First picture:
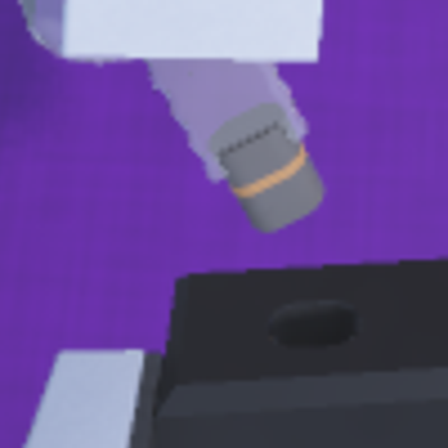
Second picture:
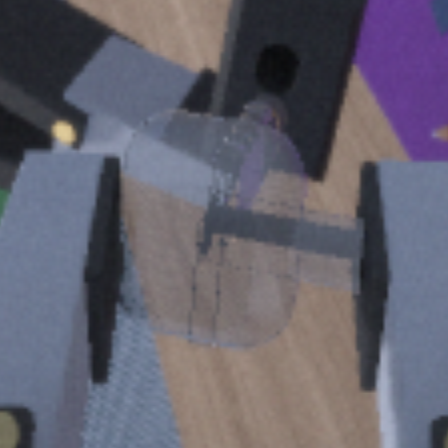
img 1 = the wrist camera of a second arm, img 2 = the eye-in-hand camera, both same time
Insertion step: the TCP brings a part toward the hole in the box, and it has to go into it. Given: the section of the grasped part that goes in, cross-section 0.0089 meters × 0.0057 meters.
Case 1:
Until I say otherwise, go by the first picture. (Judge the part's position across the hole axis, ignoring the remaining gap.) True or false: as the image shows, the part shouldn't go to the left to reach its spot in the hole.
True
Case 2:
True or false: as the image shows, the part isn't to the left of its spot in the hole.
False
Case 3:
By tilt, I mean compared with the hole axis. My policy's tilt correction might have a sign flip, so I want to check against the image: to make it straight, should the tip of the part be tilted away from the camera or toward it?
The tip should be tilted toward the camera.
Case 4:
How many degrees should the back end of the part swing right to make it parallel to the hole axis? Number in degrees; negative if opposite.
21
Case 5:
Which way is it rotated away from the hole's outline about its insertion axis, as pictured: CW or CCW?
CCW
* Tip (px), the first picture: (288, 206)
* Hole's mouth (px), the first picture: (314, 323)
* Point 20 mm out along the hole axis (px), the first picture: (309, 165)
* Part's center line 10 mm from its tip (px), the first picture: (251, 139)
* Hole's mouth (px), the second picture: (277, 69)
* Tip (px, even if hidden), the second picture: (267, 122)
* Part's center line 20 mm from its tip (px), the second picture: (238, 173)
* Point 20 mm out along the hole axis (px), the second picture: (261, 158)
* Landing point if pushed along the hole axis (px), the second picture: (279, 58)
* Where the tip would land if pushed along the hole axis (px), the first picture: (293, 325)
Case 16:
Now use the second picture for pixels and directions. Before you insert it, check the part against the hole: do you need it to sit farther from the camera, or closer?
Farther
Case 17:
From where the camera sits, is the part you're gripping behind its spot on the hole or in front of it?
In front
